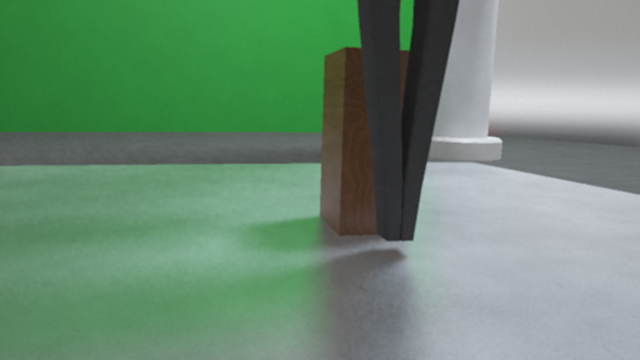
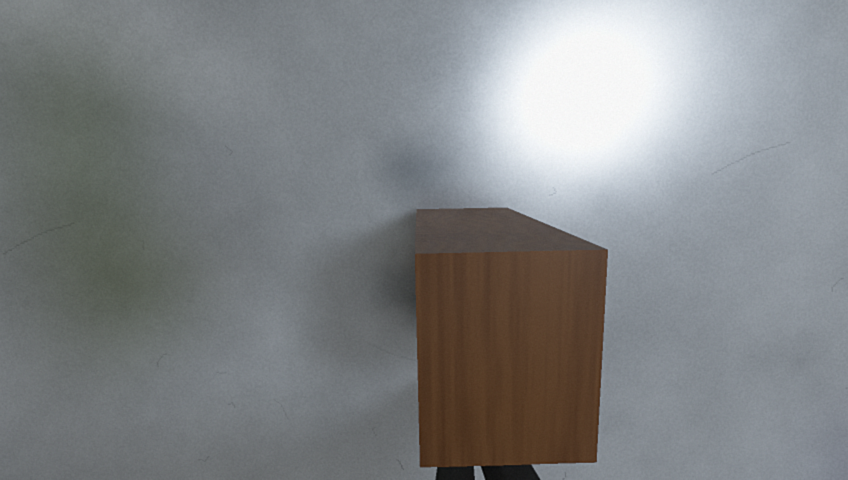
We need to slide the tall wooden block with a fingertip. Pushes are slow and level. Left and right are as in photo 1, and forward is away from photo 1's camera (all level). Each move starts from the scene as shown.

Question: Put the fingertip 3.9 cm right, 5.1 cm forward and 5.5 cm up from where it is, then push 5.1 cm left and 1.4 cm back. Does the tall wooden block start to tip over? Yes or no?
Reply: Yes

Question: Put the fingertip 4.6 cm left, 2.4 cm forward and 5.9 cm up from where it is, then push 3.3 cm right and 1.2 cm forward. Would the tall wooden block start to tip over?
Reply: Yes.

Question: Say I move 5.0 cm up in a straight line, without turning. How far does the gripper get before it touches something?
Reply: All the way
